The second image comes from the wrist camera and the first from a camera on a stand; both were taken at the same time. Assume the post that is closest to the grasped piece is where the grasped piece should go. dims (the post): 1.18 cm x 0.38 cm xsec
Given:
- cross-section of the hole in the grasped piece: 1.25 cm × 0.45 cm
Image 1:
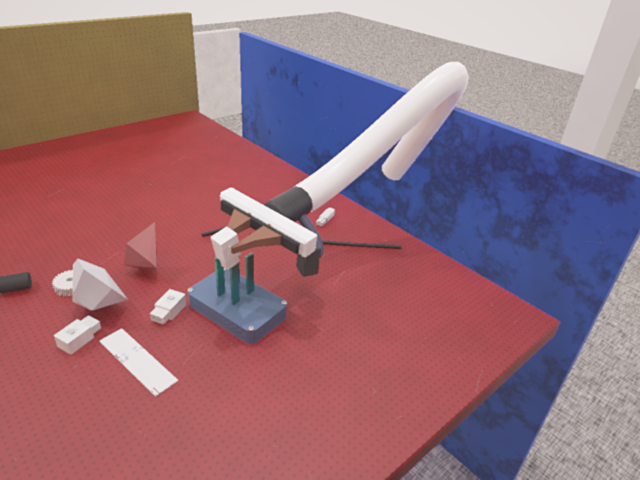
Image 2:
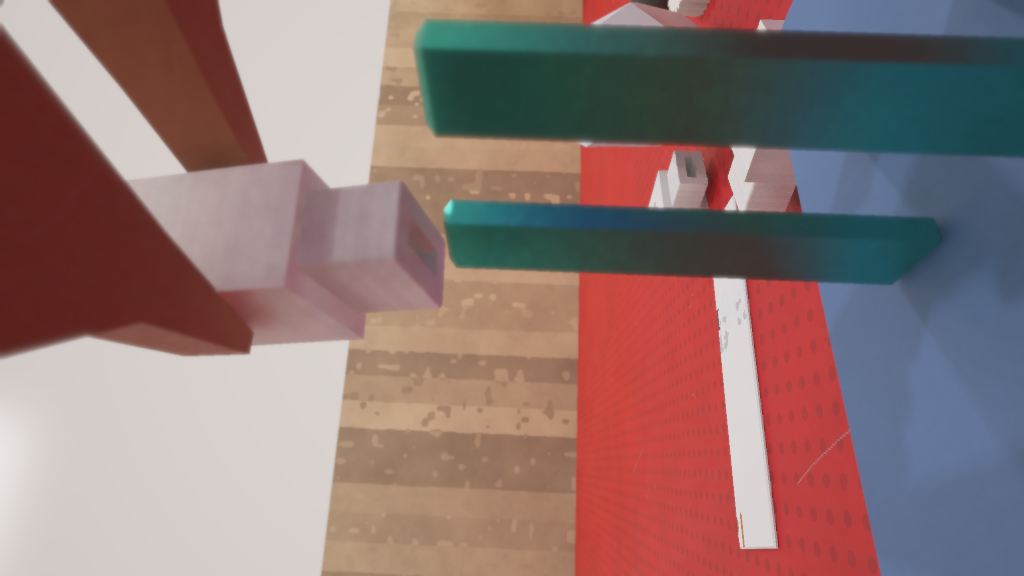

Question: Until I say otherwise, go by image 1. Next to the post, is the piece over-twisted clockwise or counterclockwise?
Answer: clockwise

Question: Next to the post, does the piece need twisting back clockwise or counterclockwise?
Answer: counterclockwise

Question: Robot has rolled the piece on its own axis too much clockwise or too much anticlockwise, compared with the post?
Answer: clockwise

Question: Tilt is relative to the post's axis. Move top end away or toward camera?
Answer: away

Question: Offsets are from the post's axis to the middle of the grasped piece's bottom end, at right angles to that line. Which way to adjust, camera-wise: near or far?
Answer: Far.

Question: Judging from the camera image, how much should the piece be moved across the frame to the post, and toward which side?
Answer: 3.8 mm toward the right

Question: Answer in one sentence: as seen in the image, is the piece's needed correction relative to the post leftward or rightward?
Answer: Its needed correction is rightward.

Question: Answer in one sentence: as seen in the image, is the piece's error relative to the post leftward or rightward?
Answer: Its error is leftward.

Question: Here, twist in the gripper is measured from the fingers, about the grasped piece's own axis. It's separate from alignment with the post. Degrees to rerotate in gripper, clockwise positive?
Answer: -6°

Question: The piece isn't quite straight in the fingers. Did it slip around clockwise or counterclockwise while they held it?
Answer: It slipped around clockwise, 6 degrees.

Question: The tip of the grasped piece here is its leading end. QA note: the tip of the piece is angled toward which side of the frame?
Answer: Right
